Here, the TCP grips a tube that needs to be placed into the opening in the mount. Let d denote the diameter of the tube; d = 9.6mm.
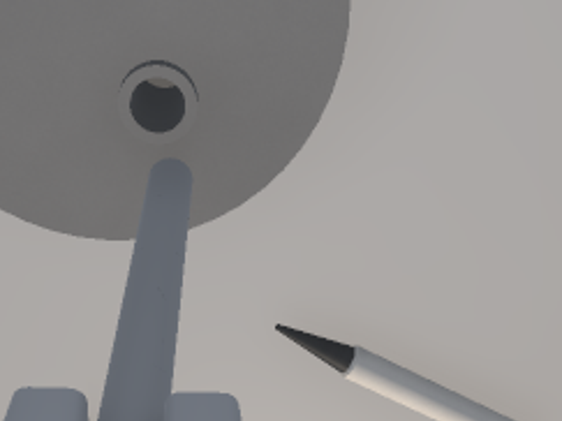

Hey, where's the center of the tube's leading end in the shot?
(170, 179)
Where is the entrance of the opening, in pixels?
(157, 105)
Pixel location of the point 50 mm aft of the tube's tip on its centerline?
(155, 274)
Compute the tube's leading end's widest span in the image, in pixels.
44 px
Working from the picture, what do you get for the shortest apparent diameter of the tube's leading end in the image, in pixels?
43 px
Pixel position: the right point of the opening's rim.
(185, 109)
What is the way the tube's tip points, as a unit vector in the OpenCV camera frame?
[0.02, -0.56, 0.83]
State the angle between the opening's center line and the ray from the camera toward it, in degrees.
20°
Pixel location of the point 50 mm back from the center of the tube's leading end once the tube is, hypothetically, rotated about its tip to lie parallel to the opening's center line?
(159, 296)
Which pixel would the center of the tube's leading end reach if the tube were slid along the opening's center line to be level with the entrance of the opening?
(171, 172)
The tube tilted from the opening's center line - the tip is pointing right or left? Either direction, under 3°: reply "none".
none
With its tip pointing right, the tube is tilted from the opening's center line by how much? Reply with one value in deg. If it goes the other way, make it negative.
1
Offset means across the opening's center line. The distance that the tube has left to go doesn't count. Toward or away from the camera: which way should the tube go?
Toward the camera
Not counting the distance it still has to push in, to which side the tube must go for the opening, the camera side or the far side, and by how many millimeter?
To the camera side, 14.4 mm.
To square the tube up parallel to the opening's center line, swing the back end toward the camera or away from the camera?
away
